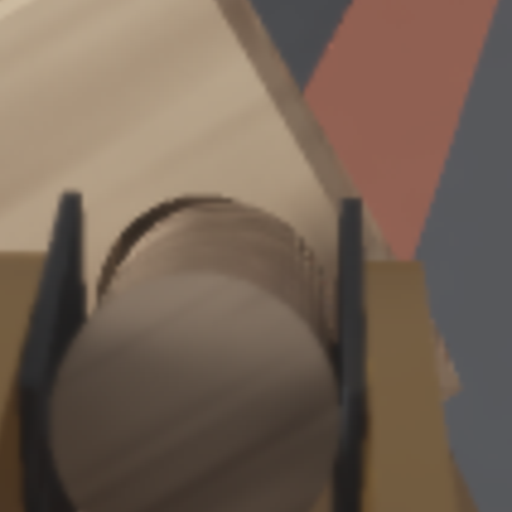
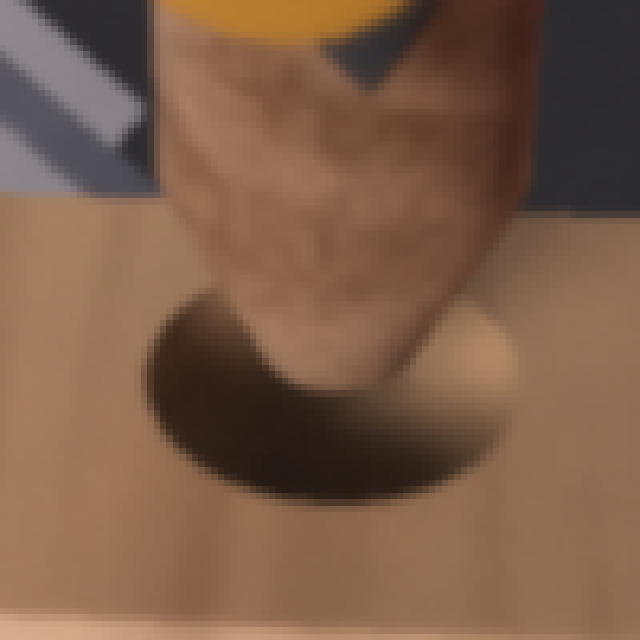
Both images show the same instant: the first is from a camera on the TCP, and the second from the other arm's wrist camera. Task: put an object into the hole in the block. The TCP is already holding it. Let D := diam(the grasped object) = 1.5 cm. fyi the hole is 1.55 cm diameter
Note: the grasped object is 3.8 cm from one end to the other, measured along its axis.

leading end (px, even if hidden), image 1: (227, 289)
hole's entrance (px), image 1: (201, 301)
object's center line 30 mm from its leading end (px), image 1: (204, 383)
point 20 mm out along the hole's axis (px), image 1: (183, 360)
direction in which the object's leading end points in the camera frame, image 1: [-0.01, 0.09, 1.00]
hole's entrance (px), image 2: (332, 374)
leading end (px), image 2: (338, 339)
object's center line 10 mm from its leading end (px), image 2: (344, 140)
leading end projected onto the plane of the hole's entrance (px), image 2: (338, 342)
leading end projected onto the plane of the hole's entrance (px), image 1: (227, 289)

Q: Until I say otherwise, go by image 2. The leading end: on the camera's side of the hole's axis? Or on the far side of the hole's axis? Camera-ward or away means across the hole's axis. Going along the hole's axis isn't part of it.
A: far side

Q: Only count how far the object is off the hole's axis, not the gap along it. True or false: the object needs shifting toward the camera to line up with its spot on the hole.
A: True
